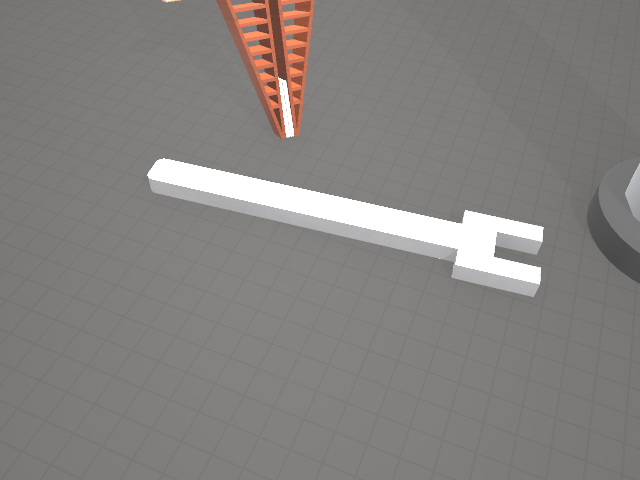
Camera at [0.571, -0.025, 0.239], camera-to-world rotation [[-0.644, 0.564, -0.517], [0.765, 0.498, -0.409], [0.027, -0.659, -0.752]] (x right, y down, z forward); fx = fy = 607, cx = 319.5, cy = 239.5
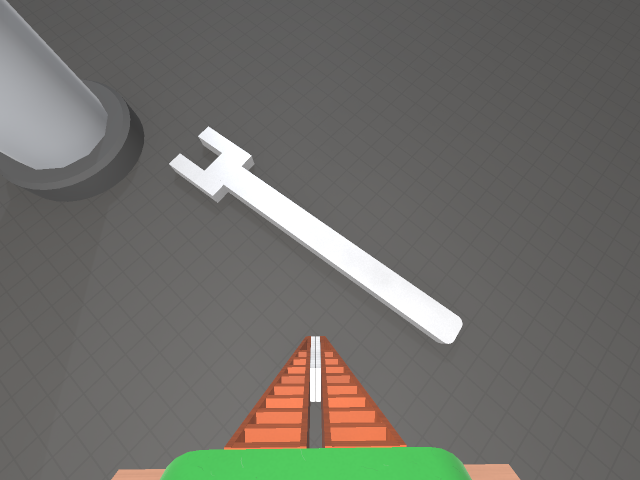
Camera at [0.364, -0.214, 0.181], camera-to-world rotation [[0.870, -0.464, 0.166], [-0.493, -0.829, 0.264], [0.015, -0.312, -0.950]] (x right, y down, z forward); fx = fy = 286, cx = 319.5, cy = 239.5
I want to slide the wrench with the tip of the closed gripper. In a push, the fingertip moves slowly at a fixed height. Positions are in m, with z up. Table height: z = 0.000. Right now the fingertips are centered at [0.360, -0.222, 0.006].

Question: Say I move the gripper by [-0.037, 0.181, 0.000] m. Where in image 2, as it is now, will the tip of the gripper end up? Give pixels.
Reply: [146, 142]

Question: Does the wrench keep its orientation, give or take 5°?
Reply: Yes.
